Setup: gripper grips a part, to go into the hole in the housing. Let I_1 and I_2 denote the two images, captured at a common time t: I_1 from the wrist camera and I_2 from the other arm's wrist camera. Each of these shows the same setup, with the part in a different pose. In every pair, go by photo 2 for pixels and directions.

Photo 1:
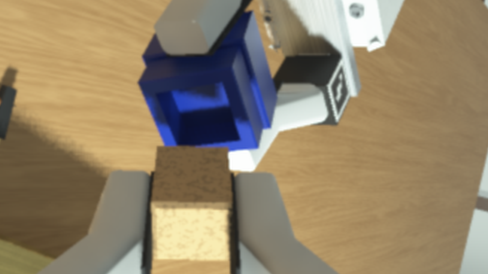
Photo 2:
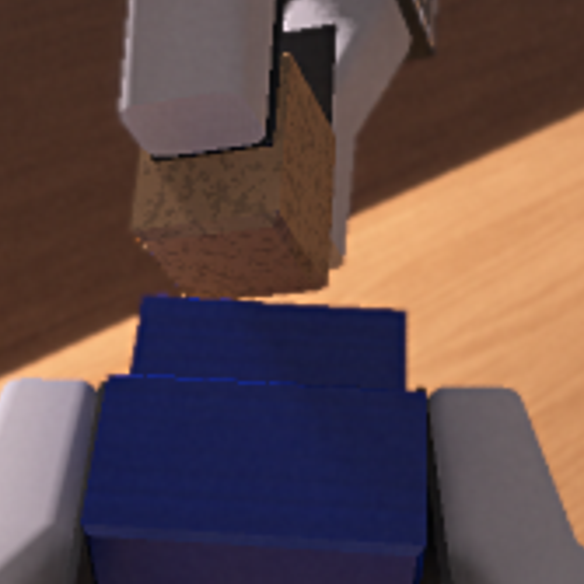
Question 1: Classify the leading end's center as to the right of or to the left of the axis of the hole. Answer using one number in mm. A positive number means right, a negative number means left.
-5.3
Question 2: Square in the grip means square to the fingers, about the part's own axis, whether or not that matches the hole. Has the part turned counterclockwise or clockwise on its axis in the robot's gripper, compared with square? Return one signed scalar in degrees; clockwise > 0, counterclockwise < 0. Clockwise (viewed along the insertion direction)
0
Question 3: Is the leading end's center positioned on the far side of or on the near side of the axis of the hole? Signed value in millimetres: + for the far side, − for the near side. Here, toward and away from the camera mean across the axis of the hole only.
0.6
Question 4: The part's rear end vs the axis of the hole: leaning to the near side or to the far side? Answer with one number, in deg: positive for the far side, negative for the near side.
-13
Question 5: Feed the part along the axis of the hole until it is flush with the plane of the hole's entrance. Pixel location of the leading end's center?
[218, 376]
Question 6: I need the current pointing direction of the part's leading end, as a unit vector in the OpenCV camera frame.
[-0.07, 0.89, -0.45]

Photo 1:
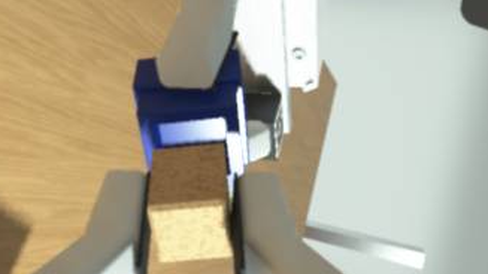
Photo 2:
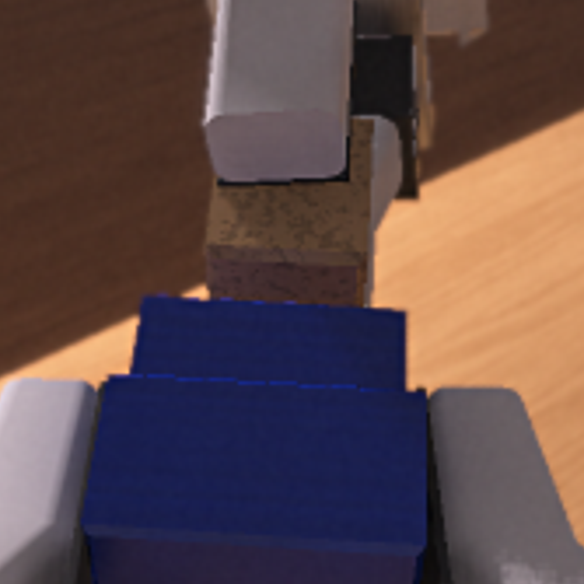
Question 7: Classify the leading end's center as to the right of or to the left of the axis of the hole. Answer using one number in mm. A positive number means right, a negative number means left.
0.4
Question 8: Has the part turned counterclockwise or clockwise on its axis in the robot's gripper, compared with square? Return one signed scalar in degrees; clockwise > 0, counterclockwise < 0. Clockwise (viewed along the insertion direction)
-8
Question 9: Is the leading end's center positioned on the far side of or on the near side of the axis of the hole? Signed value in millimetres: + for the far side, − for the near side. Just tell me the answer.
0.0
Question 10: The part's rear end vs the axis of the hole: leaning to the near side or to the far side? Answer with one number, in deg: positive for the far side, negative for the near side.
0
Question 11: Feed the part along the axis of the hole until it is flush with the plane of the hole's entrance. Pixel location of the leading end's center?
[279, 379]
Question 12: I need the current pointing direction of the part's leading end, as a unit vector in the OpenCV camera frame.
[-0.08, 0.77, -0.63]
